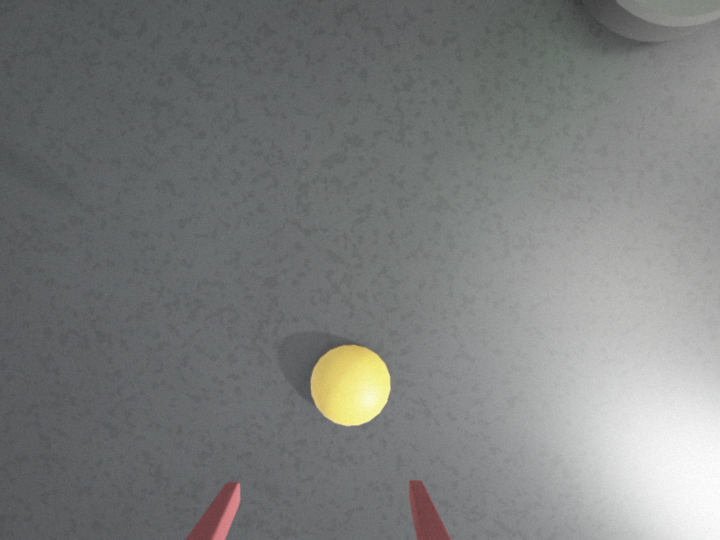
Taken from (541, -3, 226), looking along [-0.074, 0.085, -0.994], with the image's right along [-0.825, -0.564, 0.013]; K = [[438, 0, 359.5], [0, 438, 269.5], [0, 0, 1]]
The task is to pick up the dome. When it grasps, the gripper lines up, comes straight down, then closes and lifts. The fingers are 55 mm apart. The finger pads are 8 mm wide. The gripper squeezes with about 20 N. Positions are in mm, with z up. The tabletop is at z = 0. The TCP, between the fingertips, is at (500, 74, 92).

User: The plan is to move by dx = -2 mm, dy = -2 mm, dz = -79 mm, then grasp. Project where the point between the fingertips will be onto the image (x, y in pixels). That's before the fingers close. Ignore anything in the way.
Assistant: (340, 394)

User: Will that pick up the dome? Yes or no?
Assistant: No

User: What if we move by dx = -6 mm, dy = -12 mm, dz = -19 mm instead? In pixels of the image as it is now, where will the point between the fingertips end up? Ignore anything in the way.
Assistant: (358, 442)

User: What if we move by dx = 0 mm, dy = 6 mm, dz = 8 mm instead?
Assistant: (312, 521)
